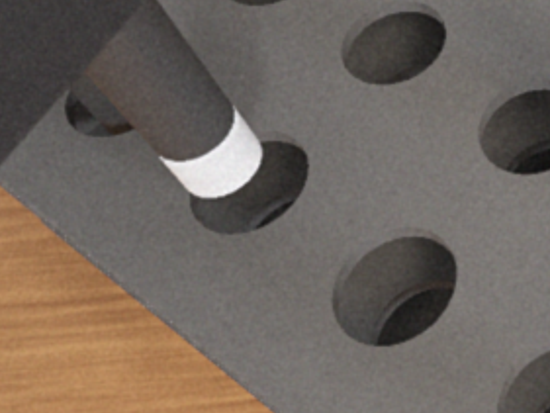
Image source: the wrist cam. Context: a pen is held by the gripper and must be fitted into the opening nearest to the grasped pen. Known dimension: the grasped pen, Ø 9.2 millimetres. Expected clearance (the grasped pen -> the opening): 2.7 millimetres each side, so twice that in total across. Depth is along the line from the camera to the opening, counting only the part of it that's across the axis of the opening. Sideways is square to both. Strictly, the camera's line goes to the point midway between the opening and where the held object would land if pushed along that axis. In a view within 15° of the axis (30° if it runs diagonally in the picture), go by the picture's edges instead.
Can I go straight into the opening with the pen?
Yes. It's lined up and straight, so slide it straight in.
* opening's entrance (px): (249, 180)
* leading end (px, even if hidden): (225, 166)
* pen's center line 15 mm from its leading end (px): (173, 100)
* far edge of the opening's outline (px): (222, 145)
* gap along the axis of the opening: 6.5 mm
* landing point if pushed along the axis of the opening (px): (244, 191)
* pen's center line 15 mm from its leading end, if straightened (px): (174, 100)
